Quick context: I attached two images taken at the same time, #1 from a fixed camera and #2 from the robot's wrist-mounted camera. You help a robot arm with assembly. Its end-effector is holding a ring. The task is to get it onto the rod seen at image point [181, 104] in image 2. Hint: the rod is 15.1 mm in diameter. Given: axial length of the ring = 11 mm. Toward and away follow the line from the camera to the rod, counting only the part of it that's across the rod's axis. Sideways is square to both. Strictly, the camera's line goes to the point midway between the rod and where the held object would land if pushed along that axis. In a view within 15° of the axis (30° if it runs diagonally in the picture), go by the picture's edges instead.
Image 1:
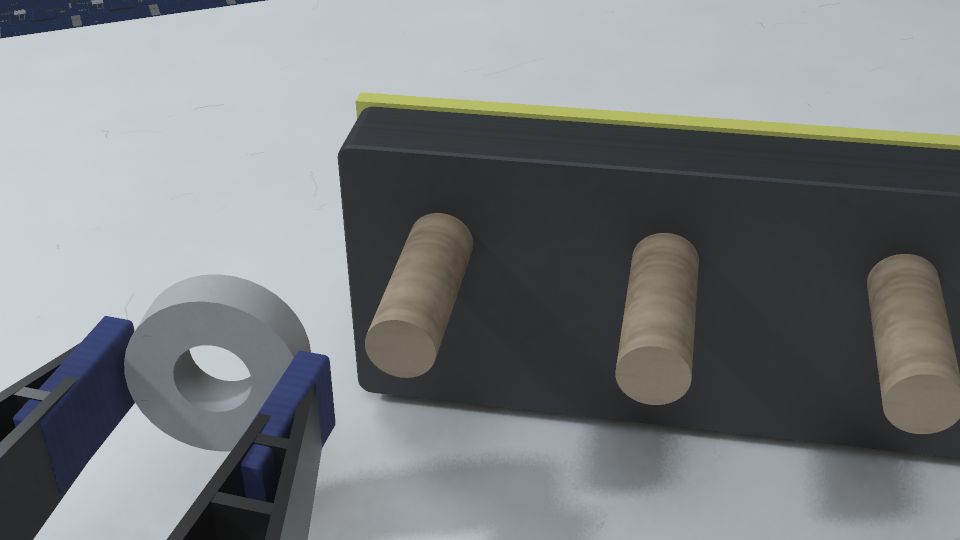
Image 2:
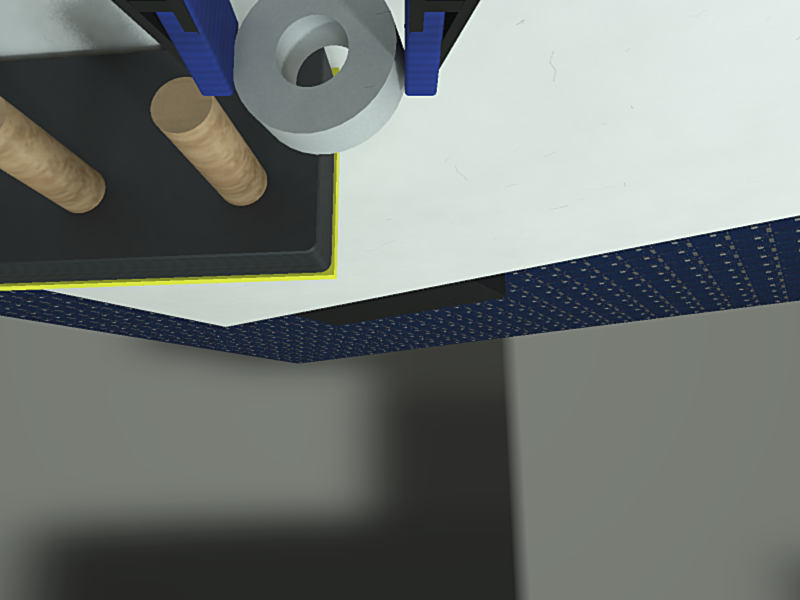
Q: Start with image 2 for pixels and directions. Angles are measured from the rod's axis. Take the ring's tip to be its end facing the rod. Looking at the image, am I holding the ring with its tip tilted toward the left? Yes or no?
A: No
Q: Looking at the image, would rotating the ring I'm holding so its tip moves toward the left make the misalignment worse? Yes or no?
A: No
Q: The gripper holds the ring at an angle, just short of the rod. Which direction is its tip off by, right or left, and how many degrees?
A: Right, 9 degrees
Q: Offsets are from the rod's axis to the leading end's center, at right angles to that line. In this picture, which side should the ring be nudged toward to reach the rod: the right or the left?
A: It should be nudged toward the left.
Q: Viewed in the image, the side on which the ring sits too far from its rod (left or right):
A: Right
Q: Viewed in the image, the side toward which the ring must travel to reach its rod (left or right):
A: Left
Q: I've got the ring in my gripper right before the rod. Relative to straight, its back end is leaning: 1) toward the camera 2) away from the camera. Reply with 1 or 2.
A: 1
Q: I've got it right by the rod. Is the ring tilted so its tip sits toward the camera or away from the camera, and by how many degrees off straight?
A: Tip away from the camera, 3°
